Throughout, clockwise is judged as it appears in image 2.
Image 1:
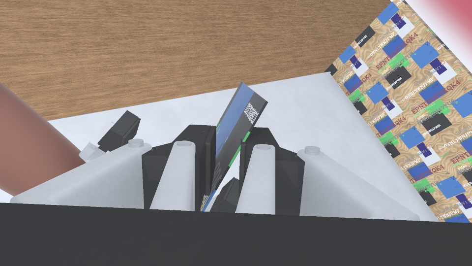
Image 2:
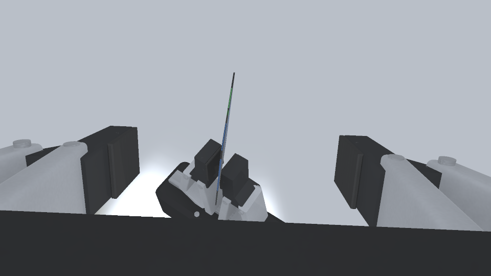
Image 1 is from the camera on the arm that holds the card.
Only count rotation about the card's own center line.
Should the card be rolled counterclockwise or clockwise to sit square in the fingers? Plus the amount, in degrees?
clockwise, 27.6°
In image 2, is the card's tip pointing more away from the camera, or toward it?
toward
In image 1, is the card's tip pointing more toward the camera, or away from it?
away
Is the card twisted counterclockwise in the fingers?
yes
